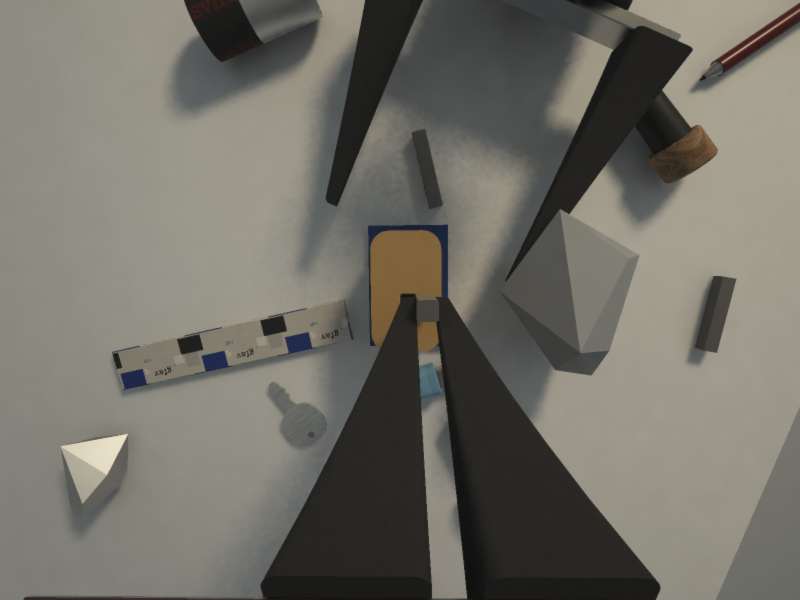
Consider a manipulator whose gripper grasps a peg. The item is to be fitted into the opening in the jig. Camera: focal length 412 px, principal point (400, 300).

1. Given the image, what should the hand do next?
Shift the peg 6.6 mm left and 1.4 mm toward the bottom of the picture. Then slide it straight in.
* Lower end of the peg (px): (423, 301)
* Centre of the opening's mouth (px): (409, 303)
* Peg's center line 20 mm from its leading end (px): (425, 305)
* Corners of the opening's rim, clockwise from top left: (400, 294), (418, 294), (418, 312), (400, 312)
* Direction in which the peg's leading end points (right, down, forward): [0.02, -0.08, 1.00]
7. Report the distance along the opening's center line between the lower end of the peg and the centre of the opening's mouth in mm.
Can't tell exactly from nearly end-on: probably 0 to 17 mm. A look from the side would help.
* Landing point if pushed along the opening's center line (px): (423, 300)
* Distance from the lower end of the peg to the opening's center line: 6.8 mm
